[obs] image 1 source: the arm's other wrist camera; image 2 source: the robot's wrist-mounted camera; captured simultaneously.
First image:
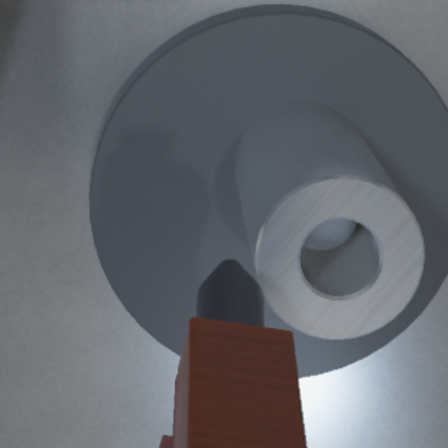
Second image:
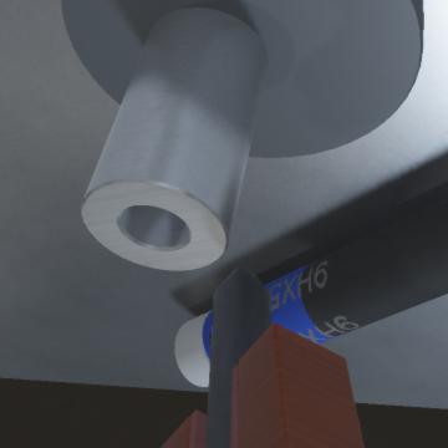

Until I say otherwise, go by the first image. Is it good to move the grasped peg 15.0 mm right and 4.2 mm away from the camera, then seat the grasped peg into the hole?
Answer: Not yet. Tilt the grasped peg's tail end 7.9° right and 17.3° toward the camera, pivoting on its tip. Then make that move, and guide it straight in.
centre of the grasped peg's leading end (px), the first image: (229, 268)
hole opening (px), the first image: (340, 259)
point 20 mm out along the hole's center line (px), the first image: (371, 331)
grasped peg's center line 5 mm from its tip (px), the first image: (230, 295)
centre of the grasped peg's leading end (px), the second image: (242, 275)
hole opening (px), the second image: (153, 228)
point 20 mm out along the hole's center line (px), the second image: (116, 351)
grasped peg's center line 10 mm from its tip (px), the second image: (241, 324)
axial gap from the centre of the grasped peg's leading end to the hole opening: 2.0 mm
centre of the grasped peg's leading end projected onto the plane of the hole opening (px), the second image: (244, 263)
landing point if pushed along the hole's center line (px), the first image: (228, 261)

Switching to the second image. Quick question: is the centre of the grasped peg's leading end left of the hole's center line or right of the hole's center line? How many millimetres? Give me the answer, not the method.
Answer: right, 15.2 mm

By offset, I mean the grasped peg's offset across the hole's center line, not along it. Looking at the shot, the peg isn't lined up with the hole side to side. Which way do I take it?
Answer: Left

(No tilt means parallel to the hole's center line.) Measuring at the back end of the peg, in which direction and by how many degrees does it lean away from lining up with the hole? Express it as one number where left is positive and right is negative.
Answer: -6.6°

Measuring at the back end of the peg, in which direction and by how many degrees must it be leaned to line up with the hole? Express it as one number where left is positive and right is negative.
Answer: +6.6°
